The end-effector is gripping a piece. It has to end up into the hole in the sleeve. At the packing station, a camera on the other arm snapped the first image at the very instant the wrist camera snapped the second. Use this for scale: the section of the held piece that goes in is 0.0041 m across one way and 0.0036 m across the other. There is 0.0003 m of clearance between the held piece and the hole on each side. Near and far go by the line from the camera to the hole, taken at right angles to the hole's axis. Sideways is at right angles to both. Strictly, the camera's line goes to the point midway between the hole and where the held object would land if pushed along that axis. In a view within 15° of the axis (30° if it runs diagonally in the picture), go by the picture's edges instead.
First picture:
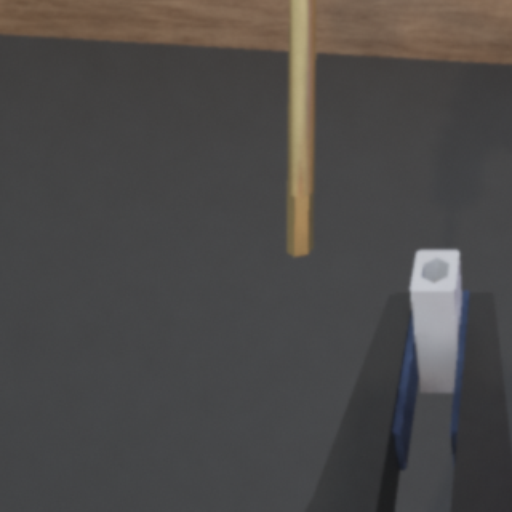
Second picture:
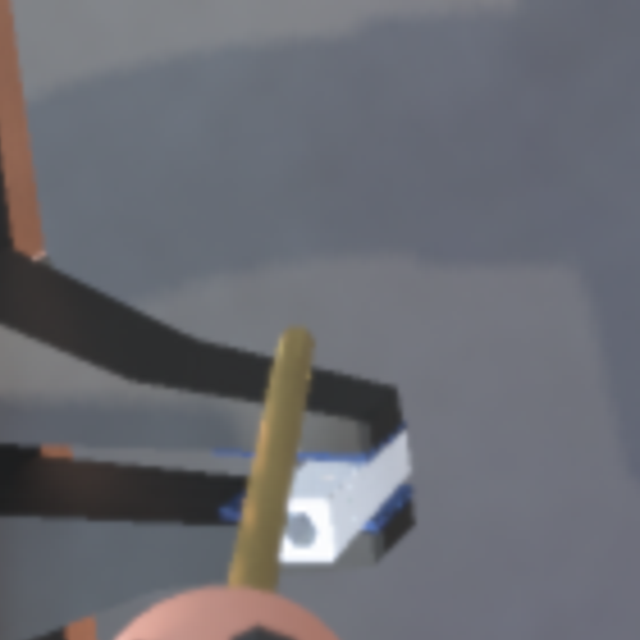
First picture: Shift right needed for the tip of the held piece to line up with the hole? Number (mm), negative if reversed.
20.4
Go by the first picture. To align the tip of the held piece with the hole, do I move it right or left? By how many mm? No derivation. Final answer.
20.4 mm right
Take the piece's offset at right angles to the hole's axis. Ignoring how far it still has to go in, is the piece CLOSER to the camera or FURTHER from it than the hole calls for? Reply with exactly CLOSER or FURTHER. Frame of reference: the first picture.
FURTHER
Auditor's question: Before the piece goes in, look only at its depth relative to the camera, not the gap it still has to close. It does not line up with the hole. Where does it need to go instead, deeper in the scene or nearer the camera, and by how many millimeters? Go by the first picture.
Nearer the camera, 9.7 mm
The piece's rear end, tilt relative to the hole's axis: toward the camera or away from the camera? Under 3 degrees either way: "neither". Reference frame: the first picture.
away
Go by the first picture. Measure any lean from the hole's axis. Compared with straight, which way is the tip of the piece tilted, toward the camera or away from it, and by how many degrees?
Toward the camera, 20°
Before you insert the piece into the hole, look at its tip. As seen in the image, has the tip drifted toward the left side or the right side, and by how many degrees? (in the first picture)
The left side, 8 degrees
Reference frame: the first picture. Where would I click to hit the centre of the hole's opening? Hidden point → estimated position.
(435, 270)
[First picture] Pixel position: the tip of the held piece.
(300, 251)
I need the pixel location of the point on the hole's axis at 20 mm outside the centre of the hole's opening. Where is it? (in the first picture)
(428, 172)
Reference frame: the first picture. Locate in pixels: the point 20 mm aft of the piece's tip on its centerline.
(301, 130)
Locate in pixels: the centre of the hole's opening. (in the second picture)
(300, 530)
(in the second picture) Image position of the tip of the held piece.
(297, 341)
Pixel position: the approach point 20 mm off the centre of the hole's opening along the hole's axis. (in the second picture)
(221, 615)
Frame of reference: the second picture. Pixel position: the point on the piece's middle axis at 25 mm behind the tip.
(280, 429)
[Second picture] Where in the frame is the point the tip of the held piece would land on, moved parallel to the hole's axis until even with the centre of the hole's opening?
(299, 339)
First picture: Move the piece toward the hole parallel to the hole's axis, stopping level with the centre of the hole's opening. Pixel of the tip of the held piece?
(300, 255)
